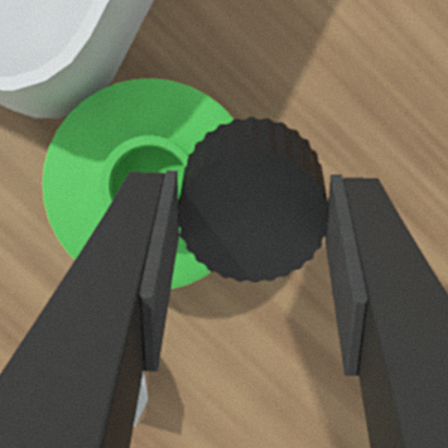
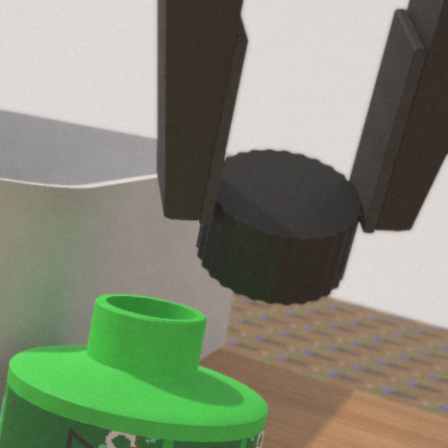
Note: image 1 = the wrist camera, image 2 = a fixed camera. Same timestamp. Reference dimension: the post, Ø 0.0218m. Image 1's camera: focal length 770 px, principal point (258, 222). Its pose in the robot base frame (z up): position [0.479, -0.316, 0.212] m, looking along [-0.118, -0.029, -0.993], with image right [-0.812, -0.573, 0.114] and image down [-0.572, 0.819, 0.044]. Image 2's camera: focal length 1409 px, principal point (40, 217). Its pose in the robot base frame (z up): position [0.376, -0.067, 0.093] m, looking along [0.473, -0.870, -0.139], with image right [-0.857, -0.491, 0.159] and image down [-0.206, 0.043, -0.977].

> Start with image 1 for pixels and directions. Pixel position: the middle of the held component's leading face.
(253, 181)

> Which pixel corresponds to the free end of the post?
(149, 185)

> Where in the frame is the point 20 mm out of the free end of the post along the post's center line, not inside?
(146, 184)

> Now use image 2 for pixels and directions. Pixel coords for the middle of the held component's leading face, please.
(270, 256)

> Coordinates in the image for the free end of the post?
(151, 307)

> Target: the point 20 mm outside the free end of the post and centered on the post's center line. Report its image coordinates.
(169, 206)

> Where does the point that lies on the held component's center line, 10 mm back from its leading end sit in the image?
(279, 215)

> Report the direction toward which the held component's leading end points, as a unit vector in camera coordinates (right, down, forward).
[-0.09, 0.80, 0.60]

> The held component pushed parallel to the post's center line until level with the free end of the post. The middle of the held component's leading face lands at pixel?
(258, 321)

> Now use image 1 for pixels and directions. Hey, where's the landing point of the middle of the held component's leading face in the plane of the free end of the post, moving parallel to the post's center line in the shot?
(247, 182)

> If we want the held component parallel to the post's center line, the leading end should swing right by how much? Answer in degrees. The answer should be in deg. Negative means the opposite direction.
-6

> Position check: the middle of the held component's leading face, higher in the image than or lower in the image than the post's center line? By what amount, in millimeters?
Higher, 1 mm

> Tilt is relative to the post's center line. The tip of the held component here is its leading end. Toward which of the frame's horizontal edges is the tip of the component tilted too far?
Toward the top edge

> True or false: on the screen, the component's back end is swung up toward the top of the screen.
False

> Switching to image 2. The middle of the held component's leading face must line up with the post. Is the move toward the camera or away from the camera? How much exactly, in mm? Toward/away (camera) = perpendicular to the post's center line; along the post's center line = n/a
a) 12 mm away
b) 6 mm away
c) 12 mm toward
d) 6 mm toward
d
